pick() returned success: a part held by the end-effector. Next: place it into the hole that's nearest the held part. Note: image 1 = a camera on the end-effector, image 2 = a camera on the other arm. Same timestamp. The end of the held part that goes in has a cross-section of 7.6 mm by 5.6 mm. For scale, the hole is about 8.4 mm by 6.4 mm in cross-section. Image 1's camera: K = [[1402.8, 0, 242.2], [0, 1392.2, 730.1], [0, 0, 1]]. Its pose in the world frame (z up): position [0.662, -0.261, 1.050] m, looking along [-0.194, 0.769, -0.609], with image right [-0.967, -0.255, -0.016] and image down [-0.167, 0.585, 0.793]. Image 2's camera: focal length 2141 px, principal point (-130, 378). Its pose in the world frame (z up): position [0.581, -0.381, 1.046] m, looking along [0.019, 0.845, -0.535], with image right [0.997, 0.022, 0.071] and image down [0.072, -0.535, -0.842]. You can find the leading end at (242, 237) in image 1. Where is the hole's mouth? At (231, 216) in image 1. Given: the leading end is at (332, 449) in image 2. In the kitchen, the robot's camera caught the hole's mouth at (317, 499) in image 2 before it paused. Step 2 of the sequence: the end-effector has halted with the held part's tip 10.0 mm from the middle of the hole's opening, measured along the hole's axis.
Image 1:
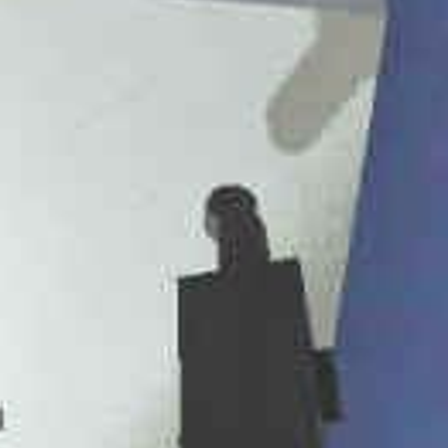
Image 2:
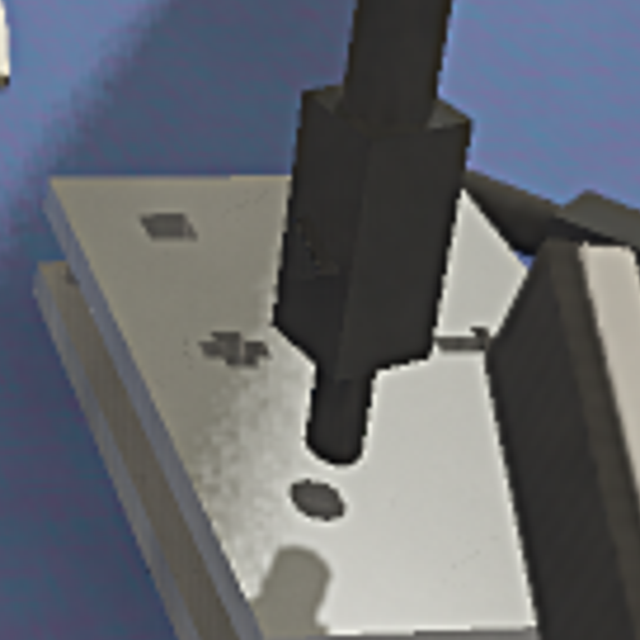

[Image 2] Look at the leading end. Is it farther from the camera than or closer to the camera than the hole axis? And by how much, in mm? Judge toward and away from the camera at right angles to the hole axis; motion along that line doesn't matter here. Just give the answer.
closer, 3.8 mm
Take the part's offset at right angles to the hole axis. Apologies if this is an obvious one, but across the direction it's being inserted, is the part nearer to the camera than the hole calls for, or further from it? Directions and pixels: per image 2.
nearer
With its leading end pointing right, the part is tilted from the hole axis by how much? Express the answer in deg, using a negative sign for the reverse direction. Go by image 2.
3.0
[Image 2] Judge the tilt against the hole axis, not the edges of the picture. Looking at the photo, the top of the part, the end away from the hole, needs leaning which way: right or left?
right
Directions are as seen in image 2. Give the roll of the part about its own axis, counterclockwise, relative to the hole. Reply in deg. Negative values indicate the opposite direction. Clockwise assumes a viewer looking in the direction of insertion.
14.9
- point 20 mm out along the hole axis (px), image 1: (227, 317)
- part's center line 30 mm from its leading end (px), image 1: (254, 410)
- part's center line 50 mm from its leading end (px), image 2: (395, 55)
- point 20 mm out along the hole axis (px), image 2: (348, 359)
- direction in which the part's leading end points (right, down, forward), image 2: [-0.01, 0.84, 0.54]
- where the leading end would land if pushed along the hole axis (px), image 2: (317, 518)
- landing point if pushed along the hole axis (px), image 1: (243, 189)
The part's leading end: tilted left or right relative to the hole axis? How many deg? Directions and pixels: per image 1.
left, 3.3°
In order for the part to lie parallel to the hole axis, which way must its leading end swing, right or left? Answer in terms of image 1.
right
